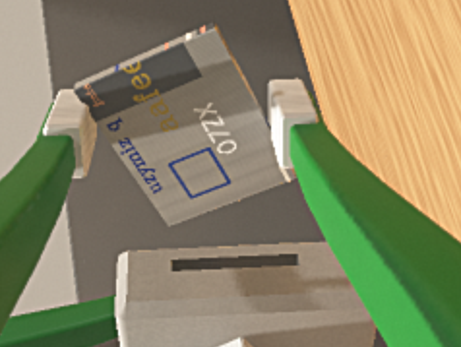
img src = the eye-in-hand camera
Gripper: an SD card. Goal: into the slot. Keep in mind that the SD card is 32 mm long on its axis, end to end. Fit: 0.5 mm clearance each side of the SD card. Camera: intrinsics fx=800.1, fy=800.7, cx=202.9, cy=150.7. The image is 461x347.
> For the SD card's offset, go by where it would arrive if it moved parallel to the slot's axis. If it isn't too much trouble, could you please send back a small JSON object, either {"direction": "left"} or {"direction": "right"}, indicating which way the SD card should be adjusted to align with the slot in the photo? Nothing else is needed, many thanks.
{"direction": "right"}
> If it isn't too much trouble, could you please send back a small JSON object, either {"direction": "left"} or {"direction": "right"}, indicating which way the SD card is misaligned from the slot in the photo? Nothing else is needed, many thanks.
{"direction": "left"}
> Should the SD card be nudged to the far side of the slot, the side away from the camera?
Yes
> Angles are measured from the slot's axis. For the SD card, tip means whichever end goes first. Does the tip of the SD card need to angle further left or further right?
Further left
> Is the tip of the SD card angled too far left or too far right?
Too far right
